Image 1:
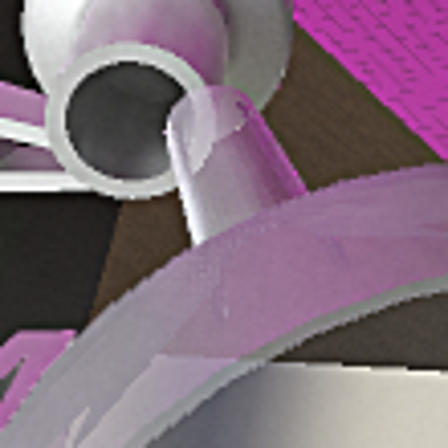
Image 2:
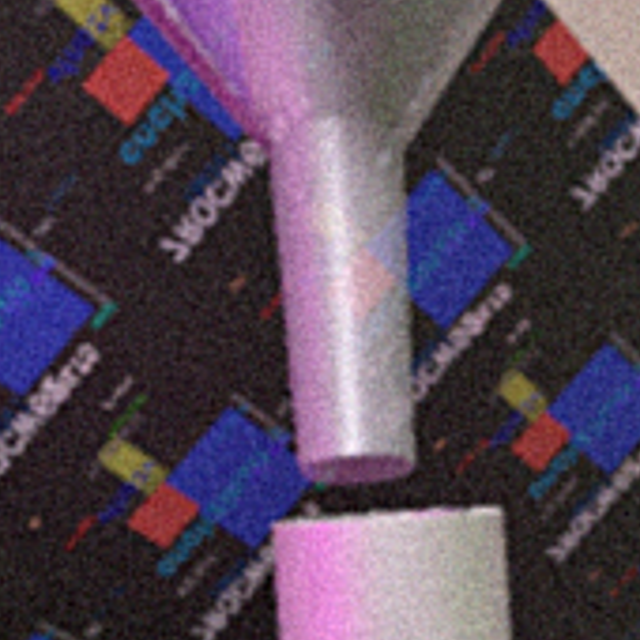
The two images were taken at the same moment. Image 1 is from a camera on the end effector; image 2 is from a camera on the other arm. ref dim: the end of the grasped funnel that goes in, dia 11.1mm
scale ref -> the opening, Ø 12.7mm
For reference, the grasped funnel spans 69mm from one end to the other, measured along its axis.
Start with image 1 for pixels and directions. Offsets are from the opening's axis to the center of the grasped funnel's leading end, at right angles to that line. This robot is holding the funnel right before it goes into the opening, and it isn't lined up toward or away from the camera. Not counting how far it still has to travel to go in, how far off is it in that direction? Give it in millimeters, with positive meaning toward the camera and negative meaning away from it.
+2.8 mm
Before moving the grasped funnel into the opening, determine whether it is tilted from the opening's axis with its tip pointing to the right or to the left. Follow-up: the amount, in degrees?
Left, 14.7°
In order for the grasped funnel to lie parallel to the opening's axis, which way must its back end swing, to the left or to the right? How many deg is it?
Left, 14.7°
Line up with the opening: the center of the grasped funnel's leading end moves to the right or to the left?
Left
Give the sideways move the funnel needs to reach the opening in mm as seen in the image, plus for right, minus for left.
-7.7 mm
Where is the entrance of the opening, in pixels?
(130, 121)
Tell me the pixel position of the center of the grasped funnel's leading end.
(212, 128)
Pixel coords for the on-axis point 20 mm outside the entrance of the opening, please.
(100, 221)
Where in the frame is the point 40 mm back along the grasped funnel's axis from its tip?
(320, 376)
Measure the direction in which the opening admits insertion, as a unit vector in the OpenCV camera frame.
[-0.06, -0.28, 0.96]
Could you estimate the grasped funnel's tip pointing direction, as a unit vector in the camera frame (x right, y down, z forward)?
[-0.31, -0.30, 0.90]
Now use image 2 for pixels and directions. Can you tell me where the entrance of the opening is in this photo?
(387, 516)
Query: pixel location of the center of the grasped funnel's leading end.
(357, 469)
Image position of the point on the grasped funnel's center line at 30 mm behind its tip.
(334, 127)
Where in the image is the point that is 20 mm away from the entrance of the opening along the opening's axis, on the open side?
(369, 240)
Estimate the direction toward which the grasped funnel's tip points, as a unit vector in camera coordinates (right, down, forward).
[0.07, 0.96, -0.27]
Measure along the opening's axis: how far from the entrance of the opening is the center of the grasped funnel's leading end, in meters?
0.0036 m
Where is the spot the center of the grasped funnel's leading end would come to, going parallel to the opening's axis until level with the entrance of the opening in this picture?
(360, 515)
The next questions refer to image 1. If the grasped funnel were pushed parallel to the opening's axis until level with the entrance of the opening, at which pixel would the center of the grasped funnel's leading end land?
(215, 112)
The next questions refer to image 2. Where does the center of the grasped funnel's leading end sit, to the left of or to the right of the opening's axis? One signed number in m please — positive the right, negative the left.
-0.0020
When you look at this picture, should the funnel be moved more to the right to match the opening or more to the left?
right
